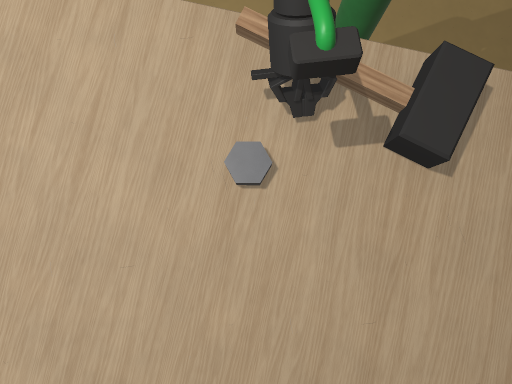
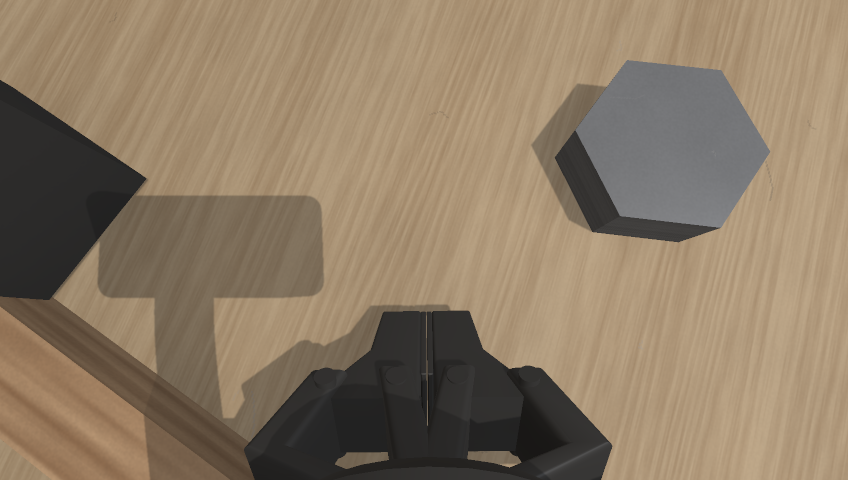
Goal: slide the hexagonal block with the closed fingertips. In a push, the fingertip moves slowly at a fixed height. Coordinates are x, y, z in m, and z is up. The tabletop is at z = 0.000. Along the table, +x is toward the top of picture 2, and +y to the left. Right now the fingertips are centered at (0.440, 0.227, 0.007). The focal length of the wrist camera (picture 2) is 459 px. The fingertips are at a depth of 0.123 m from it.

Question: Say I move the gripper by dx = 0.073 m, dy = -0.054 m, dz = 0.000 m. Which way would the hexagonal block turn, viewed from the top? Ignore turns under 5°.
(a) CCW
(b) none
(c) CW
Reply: c

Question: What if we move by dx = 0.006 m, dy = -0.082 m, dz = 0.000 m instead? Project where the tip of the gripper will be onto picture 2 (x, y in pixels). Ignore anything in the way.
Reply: (732, 313)

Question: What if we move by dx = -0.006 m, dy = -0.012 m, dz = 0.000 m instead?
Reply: (471, 360)

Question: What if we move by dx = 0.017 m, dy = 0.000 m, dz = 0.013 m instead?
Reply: (426, 266)
